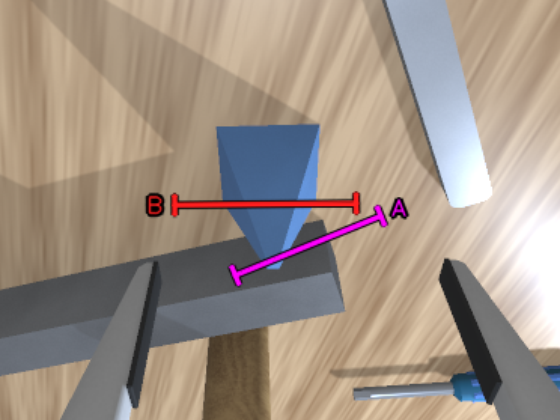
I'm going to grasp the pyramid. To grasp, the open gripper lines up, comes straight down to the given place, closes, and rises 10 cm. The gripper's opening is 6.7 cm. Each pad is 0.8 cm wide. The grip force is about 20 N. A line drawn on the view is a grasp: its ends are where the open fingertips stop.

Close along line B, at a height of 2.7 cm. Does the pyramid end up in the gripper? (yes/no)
yes
